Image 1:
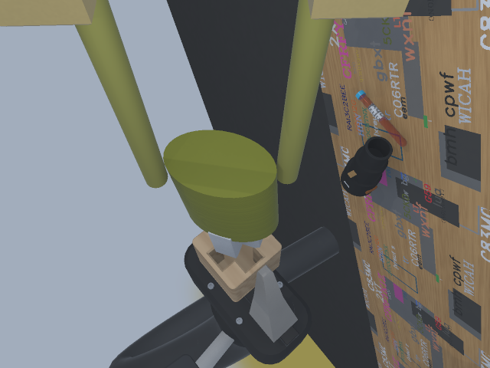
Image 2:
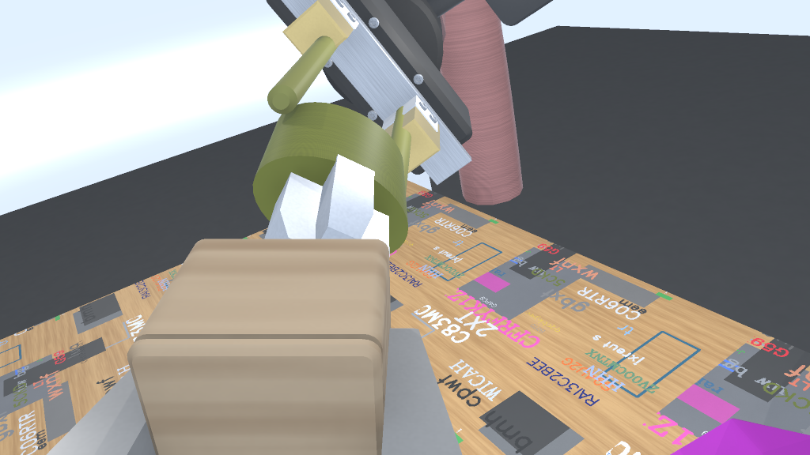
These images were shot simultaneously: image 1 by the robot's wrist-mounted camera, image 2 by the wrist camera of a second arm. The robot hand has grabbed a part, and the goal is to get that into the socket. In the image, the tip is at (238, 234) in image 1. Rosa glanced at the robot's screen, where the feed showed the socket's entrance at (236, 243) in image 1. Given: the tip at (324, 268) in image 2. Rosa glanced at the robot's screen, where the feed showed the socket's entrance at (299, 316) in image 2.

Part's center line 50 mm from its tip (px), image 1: (225, 187)
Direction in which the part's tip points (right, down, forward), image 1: [0.09, 0.50, 0.86]
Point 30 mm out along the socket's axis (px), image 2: (319, 242)
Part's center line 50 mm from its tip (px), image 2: (337, 174)
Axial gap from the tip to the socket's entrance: 0.0183 m
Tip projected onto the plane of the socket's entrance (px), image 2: (312, 316)
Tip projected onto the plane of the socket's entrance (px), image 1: (239, 247)
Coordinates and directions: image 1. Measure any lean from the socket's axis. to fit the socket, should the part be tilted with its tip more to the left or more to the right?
left
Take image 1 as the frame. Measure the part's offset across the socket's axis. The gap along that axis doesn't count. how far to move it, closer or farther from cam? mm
farther, 2.3 mm
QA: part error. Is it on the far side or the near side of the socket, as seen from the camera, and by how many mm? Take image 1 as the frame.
Near side, 2.3 mm
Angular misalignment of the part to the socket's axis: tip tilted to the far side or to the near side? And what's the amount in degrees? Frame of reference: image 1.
Near side, 1 degree
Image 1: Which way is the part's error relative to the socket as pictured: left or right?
Right
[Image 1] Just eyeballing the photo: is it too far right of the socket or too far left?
It's too far right.
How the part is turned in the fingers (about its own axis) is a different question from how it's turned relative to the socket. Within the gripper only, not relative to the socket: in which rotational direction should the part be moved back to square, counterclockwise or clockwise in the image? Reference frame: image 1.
Counterclockwise
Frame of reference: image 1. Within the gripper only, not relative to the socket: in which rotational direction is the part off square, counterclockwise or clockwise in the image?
Clockwise
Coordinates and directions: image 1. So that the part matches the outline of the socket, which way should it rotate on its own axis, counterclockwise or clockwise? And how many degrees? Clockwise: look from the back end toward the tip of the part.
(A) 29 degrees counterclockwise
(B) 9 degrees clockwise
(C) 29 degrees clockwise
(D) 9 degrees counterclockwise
C
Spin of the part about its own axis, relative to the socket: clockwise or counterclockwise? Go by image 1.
Counterclockwise
